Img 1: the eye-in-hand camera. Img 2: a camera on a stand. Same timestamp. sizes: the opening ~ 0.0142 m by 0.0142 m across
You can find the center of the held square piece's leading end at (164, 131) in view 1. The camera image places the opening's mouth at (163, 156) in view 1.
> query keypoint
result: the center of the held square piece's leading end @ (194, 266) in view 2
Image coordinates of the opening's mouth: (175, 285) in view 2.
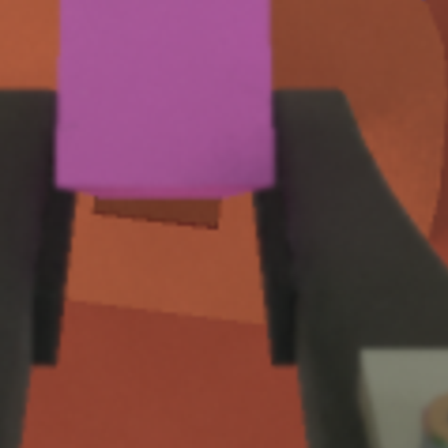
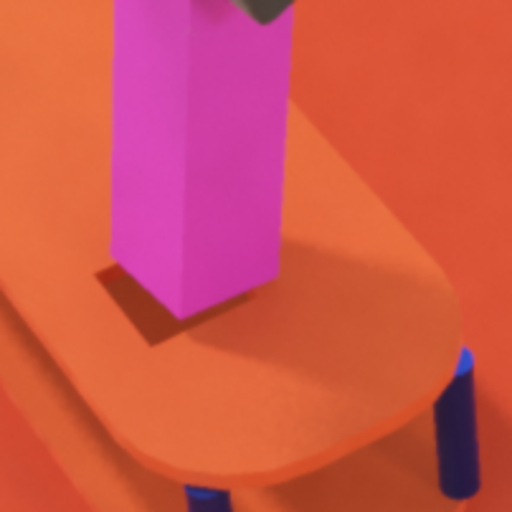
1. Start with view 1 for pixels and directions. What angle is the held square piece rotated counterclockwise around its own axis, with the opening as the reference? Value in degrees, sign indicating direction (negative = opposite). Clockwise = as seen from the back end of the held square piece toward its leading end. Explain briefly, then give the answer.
Across its leading end, its midline runs from (103, 132) to (226, 131)
Matched to the opening, that would run from (103, 124) to (225, 139)
So it's rolled about 7° counterclockwise
Answer: 7

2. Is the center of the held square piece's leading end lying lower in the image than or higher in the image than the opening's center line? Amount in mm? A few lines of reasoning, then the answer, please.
Leading end at (164, 131), opening at (163, 156)
Gap along the axis ≈ 1.4 mm
Pushed straight in, it lands at (164, 130)
Its miss has a component of 25.8 px up in the image
Scale that way ≈ 9.26 px/mm
Offset = 25.8 / 9.26 = 2.8 mm
Answer: 2.8 mm higher

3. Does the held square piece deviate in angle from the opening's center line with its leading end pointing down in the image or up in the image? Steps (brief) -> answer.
Leading end at (164, 131)
50 mm back along its center line: (164, 100)
If it were straight, that would be at (172, 213)
The difference has a component of 111.3 px up in the image
At about 13.01 px/mm, that's 111.3 / 13.01 = 8.6 mm
Its back end leans asin(8.6 / 50) = 10° that way, so its leading end points down in the image
Answer: Down

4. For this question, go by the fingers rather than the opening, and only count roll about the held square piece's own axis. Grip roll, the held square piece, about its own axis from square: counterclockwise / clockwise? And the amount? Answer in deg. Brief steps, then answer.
Across its leading end, its midline runs from (103, 132) to (226, 131)
Square in the fingers, that would run from (103, 132) to (226, 131)
So it's rolled about 0°
Answer: 0°

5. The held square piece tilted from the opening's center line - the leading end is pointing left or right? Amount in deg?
1° right
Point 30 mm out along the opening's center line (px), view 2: (145, 94)
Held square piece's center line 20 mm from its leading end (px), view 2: (199, 127)
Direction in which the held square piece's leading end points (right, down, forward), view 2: [-0.05, 0.74, 0.67]
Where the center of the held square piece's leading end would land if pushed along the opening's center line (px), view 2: (195, 274)
